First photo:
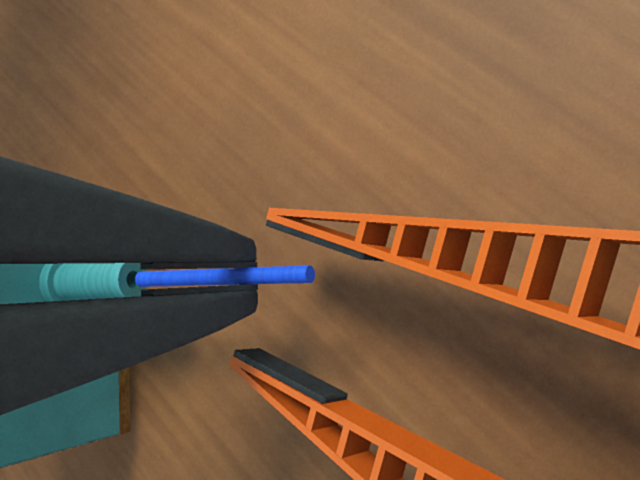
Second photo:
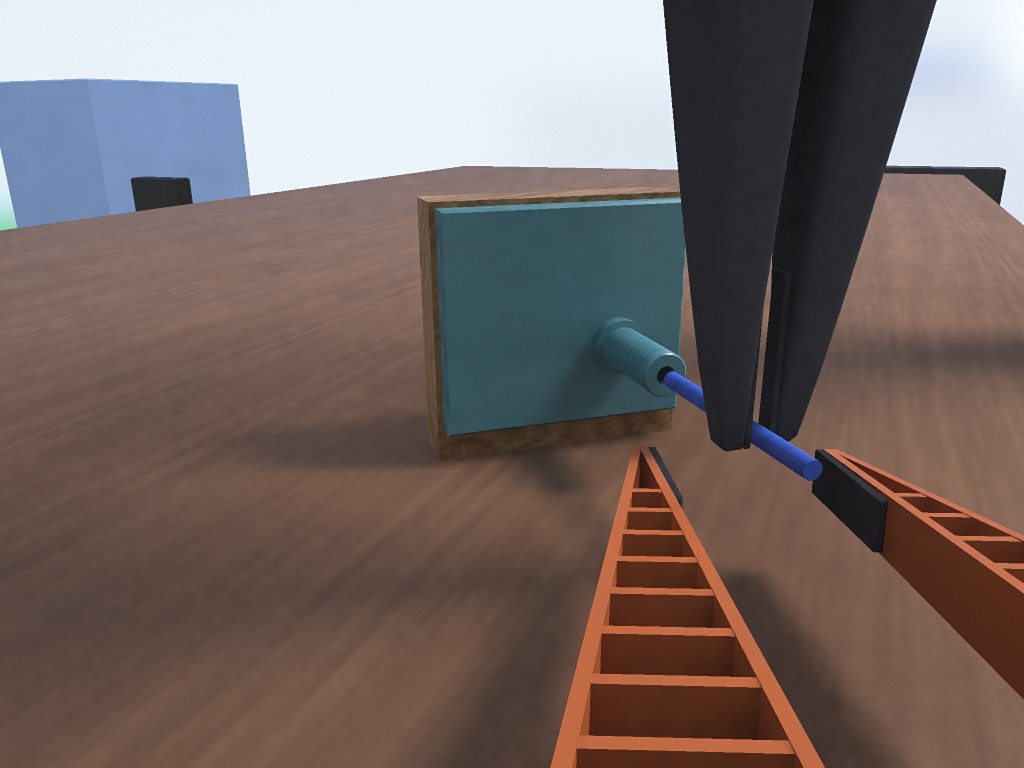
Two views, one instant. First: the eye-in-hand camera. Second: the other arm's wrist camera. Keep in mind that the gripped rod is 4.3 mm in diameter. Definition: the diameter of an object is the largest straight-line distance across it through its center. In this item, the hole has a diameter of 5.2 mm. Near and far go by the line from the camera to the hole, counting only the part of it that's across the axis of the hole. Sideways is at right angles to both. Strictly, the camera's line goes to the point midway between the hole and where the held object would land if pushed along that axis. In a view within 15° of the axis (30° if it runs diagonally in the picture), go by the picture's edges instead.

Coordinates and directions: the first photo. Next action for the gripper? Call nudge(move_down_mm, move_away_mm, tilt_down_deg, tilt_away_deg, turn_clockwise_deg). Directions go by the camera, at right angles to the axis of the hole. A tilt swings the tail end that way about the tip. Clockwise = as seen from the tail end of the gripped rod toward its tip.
nudge(0.0, -0.1, 0, 0, 0)
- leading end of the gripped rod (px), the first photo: (140, 279)
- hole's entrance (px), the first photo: (133, 279)
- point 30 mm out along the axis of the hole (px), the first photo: (213, 276)
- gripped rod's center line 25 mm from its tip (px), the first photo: (208, 277)
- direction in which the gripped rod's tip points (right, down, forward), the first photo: [-0.86, 0.05, 0.52]
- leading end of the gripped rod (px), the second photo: (671, 379)
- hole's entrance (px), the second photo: (666, 375)
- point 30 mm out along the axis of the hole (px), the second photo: (728, 415)
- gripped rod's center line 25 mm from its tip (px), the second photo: (723, 412)
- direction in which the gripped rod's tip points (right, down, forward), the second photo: [-0.29, -0.31, 0.91]
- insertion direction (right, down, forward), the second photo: [-0.29, -0.31, 0.91]
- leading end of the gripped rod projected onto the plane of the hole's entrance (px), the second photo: (665, 376)
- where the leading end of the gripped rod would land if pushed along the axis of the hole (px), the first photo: (133, 279)
